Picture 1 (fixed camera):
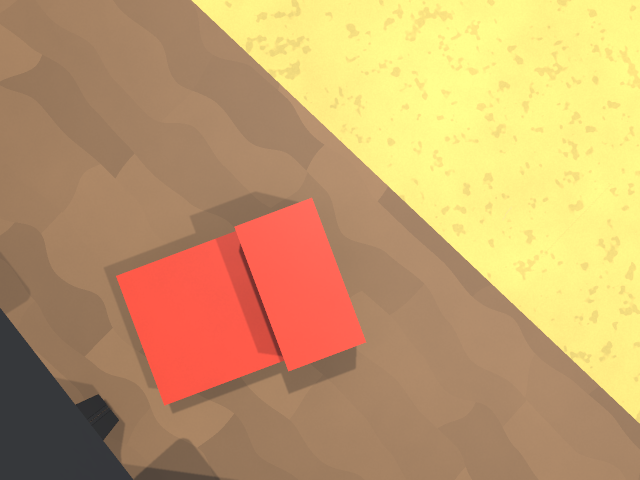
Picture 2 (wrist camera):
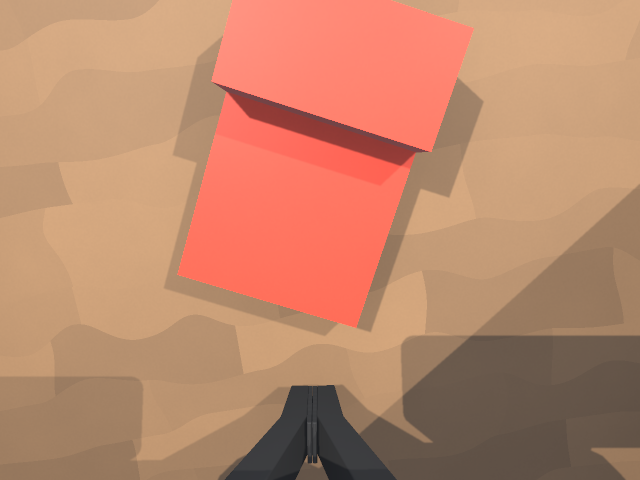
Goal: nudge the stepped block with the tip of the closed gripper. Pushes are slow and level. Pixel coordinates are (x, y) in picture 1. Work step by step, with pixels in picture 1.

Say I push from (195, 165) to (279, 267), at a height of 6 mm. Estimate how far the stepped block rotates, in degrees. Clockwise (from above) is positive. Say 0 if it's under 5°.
Center of mass: (257, 296)
Looking along the push, its line passes 14 mm left of the center of mass.
Pushing on the left turns it clockwise.
Answer: 28
